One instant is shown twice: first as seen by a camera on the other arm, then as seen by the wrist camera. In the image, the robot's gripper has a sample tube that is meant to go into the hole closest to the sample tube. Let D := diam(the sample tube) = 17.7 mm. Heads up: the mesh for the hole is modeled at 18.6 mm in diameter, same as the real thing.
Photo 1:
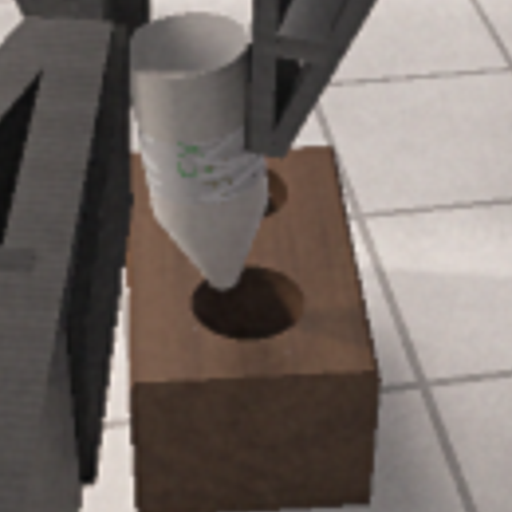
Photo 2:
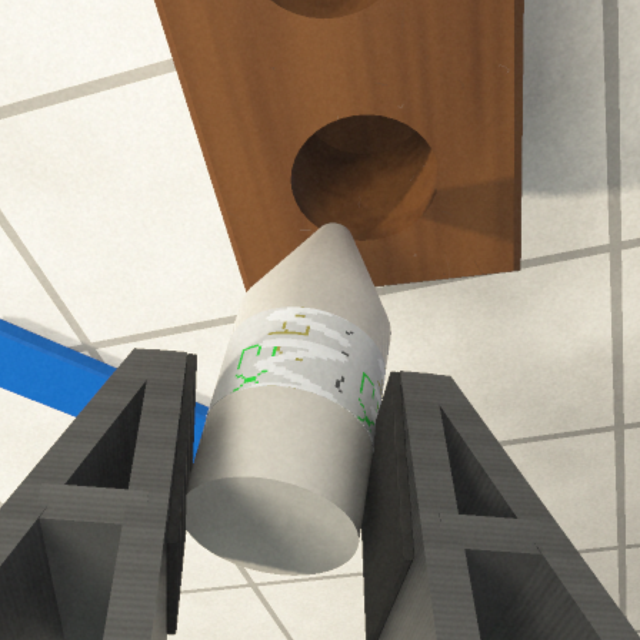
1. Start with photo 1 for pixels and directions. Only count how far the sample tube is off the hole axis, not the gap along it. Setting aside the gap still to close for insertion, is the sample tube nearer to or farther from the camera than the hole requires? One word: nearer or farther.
nearer
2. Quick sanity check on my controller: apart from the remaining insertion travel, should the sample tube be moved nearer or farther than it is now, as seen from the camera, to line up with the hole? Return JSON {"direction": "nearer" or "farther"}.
{"direction": "farther"}
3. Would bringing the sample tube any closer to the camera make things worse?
Yes
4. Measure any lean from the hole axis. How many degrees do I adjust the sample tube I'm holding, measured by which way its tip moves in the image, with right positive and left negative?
-7.0°
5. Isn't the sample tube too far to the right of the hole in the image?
No
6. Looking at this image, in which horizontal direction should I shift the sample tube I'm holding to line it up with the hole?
To the right.
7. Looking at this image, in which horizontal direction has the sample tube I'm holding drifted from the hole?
To the left.
